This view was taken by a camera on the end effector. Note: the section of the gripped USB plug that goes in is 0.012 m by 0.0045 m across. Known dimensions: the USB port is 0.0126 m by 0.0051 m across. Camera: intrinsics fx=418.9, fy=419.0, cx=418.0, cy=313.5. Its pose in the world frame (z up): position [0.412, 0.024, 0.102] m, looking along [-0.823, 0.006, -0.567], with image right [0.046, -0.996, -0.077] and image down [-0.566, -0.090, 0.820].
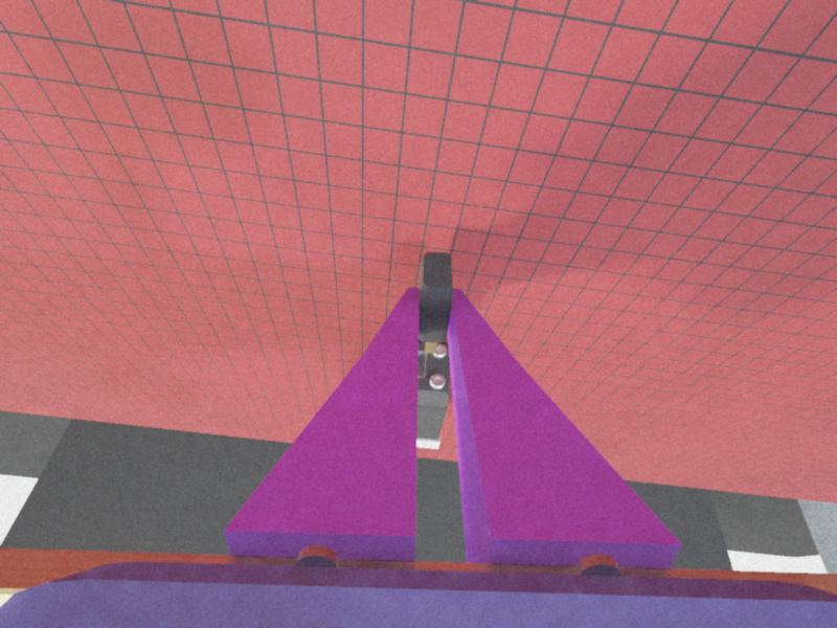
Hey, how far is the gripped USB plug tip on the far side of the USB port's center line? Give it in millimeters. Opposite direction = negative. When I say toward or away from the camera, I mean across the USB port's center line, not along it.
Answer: -4.1
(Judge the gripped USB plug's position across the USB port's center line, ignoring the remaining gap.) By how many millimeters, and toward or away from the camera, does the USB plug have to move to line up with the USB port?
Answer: 4.1 mm away from the camera.
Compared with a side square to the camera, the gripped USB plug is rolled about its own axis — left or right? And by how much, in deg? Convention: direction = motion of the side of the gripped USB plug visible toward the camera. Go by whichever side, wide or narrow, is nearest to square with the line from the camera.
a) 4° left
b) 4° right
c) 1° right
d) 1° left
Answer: b
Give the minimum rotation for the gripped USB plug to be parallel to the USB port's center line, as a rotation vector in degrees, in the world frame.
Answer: [0, 1, -1]
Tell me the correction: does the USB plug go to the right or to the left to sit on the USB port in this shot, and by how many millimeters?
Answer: To the left, 3.4 millimeters
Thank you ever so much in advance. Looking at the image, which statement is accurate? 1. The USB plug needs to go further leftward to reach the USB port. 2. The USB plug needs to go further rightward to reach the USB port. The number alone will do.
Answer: 1
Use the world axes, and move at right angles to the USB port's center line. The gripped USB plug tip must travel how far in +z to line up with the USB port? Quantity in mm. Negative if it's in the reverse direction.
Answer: -4.2
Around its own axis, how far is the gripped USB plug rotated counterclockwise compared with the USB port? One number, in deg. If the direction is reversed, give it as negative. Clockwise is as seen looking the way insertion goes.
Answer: 3
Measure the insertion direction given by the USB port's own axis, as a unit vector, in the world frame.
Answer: [-1.00, 0.00, 0.00]
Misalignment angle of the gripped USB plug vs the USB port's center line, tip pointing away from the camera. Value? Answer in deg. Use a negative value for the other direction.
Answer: 1
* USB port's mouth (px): (419, 363)
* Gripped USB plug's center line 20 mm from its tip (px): (433, 311)
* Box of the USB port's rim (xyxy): [412, 351, 426, 376]
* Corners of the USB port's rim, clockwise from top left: (414, 351), (426, 352), (424, 376), (412, 375)
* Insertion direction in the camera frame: [-0.05, 0.57, 0.82]
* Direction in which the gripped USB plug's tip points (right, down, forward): [-0.03, 0.55, 0.83]
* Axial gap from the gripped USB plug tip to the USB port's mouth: 28.2 mm
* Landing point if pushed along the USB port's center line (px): (426, 372)
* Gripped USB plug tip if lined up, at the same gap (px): (422, 330)
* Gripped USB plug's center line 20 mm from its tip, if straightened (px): (434, 310)
